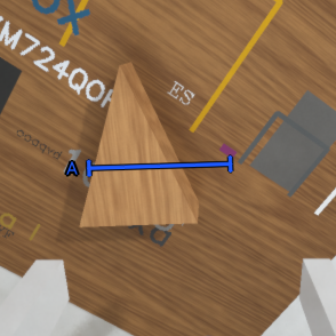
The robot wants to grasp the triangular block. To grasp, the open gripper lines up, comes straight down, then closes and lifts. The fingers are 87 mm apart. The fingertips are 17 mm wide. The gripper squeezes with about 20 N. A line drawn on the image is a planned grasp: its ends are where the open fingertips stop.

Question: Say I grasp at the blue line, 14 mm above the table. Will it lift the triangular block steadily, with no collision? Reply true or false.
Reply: true
